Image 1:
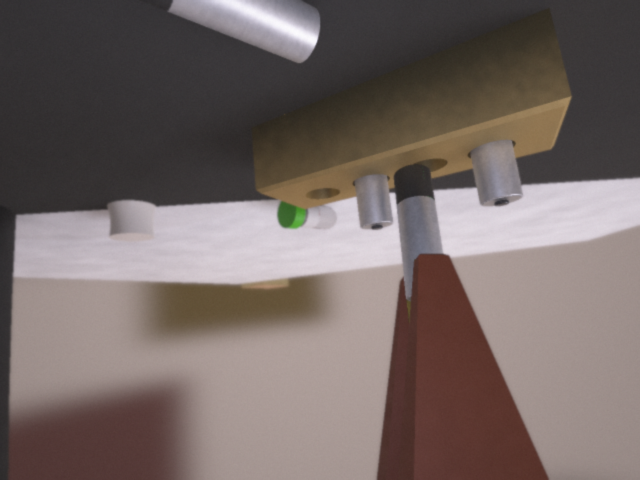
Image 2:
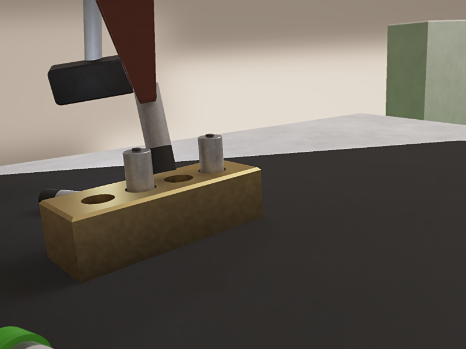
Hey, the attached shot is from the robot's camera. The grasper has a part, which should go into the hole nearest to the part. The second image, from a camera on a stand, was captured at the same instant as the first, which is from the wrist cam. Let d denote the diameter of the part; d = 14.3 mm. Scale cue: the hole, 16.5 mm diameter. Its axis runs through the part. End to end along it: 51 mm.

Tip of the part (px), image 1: [411, 174]
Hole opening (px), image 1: [426, 166]
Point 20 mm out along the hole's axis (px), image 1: [434, 214]
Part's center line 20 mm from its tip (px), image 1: [417, 219]
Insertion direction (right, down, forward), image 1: [-0.10, -0.98, 0.17]
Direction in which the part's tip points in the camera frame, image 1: [0.00, -0.91, 0.41]
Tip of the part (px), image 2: [164, 172]
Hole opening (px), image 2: [178, 178]
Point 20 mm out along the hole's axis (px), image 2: [175, 143]
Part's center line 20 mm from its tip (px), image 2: [156, 137]
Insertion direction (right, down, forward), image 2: [0.05, 0.97, 0.25]
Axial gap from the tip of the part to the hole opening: 3.6 mm
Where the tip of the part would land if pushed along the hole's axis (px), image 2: [164, 178]
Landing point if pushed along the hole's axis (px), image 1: [410, 165]

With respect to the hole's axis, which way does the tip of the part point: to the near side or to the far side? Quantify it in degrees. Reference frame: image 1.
Far side, 15°

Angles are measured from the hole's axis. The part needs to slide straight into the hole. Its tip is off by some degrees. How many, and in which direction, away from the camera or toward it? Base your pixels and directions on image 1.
15 degrees, away from the camera.

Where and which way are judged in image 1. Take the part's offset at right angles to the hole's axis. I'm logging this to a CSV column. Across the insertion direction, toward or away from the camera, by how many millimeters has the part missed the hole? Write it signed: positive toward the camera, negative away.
5.3
